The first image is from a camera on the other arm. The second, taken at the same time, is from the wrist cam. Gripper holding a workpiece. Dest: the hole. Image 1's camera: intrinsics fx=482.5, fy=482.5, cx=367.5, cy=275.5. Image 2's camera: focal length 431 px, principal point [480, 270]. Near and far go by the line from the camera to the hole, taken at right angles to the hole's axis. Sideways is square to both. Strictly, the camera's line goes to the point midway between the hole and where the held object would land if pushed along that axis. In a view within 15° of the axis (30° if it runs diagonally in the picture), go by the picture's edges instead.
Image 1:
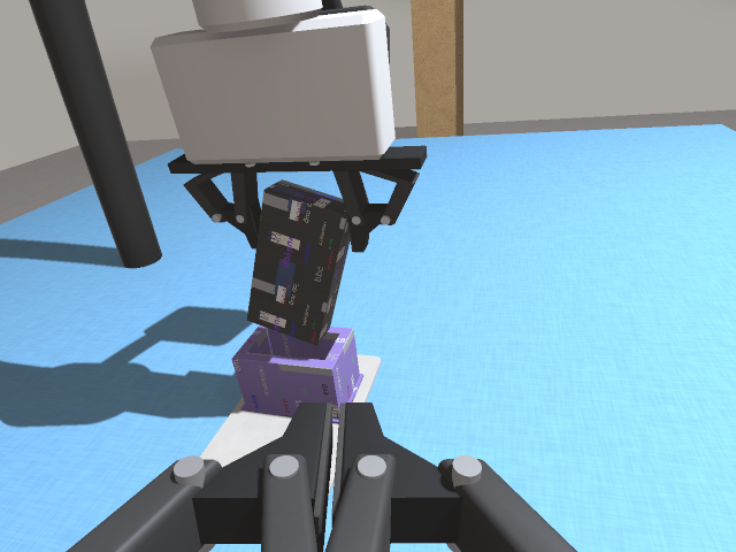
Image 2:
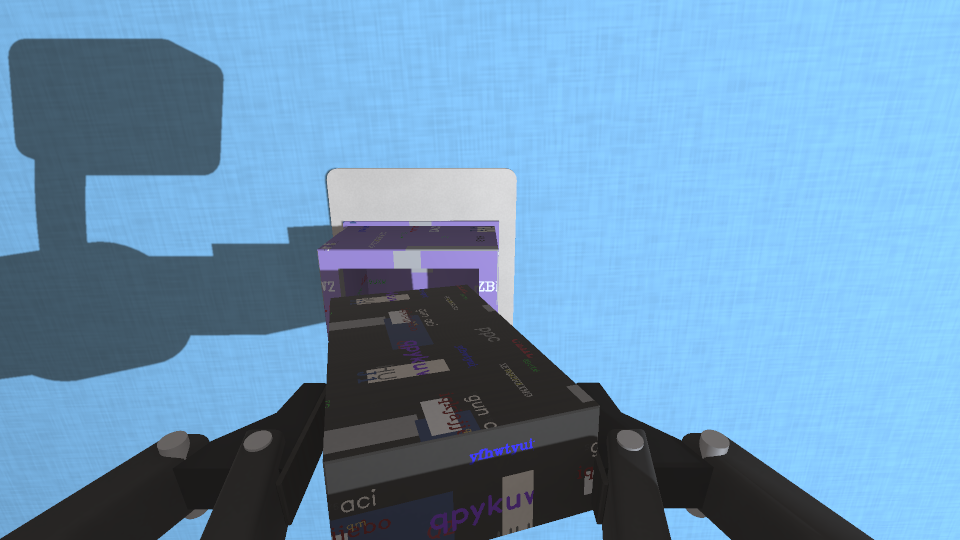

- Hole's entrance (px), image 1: [294, 342]
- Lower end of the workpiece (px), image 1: [289, 324]
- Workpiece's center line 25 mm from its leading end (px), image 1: [295, 289]
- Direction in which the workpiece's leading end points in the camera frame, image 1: [-0.22, 0.86, 0.46]
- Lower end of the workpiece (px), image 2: [403, 321]
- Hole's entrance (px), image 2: [410, 303]
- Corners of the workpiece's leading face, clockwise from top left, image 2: [330, 297], [466, 284], [468, 341], [336, 360]
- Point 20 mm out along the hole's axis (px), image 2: [401, 326]
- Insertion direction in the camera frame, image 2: [0.00, -0.32, 0.95]
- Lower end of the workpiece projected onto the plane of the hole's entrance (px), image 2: [409, 304]
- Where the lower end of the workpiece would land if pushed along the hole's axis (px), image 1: [293, 343]
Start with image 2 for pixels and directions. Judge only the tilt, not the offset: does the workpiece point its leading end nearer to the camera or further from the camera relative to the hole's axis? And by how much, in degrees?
Further, 11°
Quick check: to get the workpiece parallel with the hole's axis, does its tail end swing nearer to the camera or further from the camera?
Further
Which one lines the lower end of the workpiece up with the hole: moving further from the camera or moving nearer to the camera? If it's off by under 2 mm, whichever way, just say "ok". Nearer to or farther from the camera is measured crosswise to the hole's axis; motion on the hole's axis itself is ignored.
ok
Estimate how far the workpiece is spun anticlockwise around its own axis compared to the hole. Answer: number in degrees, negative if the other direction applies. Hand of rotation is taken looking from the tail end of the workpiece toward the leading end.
0
